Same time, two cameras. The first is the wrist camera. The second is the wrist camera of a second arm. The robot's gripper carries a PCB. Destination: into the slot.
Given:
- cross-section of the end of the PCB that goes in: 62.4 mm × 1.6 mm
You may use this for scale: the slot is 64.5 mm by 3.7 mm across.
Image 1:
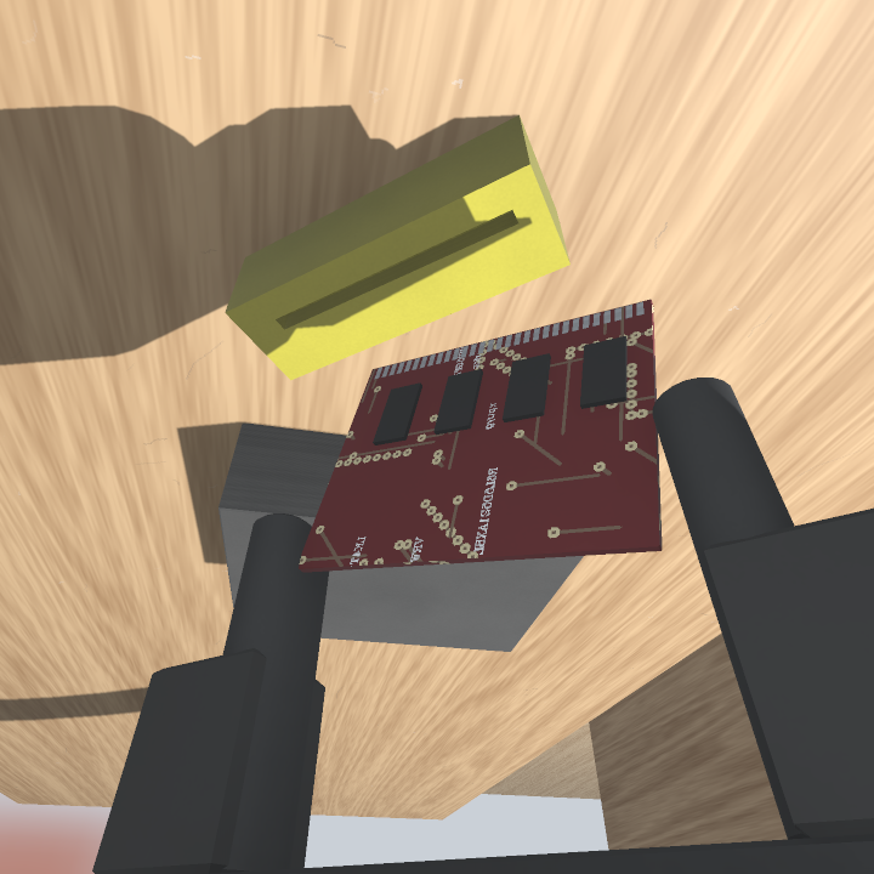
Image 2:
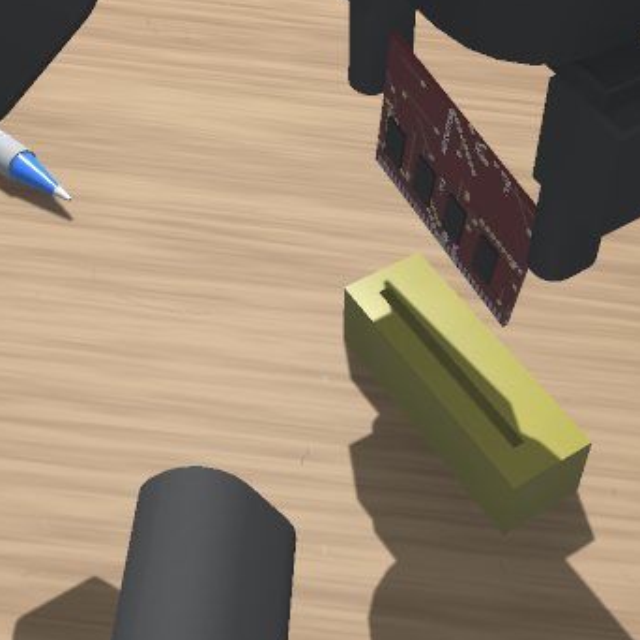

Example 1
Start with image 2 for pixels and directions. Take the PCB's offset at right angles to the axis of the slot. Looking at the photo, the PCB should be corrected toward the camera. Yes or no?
Yes
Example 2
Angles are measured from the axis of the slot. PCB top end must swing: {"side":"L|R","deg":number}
{"side":"L","deg":4}
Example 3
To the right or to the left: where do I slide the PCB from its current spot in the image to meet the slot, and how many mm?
To the right, 6.3 mm
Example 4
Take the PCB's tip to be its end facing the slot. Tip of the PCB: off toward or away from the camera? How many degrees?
Away, 11°
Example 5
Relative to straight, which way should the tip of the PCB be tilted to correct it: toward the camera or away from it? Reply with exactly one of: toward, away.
toward
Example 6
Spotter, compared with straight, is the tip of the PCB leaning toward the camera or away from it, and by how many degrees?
Away from the camera, 11°
